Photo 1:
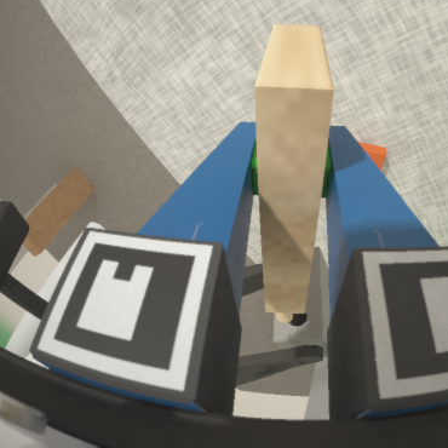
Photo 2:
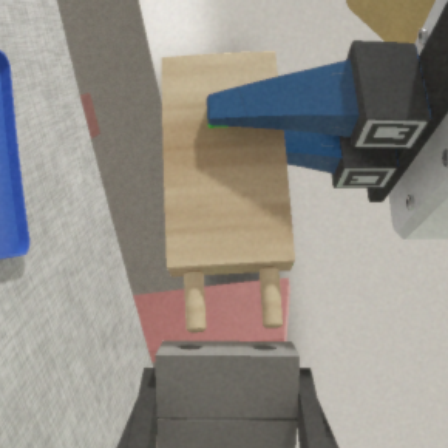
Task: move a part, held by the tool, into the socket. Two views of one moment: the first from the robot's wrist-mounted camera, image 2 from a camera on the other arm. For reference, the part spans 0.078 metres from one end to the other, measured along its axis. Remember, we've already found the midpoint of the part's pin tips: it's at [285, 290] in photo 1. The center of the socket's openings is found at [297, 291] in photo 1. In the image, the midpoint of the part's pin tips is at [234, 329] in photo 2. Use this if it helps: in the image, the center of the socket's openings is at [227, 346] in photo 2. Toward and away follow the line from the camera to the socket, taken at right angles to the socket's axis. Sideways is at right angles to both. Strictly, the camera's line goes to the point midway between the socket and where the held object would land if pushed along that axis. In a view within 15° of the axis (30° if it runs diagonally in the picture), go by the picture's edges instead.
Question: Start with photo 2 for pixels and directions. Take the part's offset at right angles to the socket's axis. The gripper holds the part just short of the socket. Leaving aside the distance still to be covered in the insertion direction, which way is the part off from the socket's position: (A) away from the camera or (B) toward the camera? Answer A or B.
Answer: B
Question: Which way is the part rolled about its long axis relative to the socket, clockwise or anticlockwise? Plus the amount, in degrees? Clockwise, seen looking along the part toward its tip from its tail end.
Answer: 0°
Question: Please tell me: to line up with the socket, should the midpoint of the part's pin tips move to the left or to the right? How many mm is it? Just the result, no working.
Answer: 2 mm left
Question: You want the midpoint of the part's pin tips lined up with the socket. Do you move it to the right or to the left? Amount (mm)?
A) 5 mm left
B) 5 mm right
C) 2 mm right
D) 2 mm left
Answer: D
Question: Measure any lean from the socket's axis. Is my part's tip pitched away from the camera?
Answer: No.
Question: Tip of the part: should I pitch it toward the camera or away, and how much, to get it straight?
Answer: Away, 18°
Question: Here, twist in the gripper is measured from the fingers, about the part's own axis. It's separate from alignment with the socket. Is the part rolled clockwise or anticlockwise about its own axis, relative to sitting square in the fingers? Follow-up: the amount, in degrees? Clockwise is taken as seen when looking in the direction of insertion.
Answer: 0°
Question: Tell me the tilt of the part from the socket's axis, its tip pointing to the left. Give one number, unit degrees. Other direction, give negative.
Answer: -4
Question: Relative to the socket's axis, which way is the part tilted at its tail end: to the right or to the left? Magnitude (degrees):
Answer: 4° left
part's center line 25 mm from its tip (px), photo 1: [287, 245]
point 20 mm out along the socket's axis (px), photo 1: [279, 262]
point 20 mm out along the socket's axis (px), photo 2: [228, 269]
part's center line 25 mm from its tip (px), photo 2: [229, 233]
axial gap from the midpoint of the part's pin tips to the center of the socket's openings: 5 mm
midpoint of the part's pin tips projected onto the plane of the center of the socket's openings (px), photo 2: [234, 349]
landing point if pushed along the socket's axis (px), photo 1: [290, 296]
